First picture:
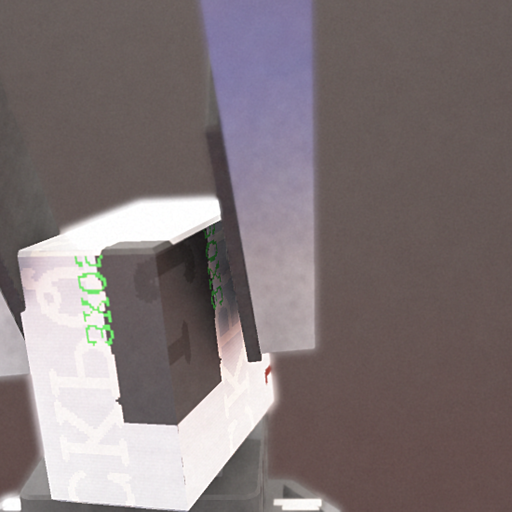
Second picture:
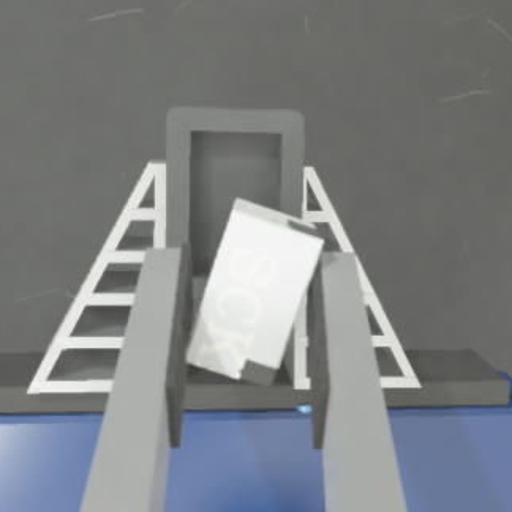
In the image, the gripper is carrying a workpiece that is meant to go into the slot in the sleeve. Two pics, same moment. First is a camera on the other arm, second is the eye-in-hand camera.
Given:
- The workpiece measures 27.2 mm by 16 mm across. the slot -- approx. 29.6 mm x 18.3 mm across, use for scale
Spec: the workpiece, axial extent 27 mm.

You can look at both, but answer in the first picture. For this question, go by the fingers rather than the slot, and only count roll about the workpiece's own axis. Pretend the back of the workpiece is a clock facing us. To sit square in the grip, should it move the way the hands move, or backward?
It should move backward, 18°.
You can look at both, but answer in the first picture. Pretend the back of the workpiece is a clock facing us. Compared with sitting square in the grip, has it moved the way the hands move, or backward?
It has moved the way the hands move, 18°.
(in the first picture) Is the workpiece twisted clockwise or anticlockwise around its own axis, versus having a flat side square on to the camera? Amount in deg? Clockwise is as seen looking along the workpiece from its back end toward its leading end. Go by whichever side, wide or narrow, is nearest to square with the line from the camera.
Clockwise, 29°
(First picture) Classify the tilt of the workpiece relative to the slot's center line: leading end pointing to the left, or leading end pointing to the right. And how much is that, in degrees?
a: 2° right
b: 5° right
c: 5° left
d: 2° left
b
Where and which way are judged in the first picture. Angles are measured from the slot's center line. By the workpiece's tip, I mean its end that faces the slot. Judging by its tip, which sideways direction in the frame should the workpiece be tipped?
Left
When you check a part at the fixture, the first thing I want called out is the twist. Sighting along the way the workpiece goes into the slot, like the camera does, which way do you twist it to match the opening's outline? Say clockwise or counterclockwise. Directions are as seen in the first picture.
counterclockwise
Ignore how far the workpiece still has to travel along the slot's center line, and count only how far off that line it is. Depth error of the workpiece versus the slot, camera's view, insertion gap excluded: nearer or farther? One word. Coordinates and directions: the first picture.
nearer
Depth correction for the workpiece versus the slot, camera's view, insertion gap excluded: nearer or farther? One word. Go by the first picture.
farther
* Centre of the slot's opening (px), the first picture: (163, 423)
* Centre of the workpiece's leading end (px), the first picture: (175, 448)
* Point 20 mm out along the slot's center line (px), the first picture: (158, 281)
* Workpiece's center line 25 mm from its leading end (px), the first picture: (148, 243)
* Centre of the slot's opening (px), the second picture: (235, 205)
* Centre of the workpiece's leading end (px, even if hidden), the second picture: (252, 274)
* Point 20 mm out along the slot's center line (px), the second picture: (243, 215)
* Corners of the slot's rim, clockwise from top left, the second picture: (190, 130), (282, 133), (278, 278), (188, 277)
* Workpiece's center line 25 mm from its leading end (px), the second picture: (252, 298)
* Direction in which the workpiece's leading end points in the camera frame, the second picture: [-0.04, -0.13, 0.99]
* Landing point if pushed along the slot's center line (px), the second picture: (251, 271)
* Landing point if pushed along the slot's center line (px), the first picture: (176, 471)
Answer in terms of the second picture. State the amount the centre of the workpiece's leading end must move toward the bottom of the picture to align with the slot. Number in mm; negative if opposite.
-13.6
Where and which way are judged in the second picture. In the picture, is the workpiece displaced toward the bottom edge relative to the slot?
Yes
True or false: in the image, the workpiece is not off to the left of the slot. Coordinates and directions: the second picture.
True
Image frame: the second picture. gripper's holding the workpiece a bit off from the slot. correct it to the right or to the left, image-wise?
to the left
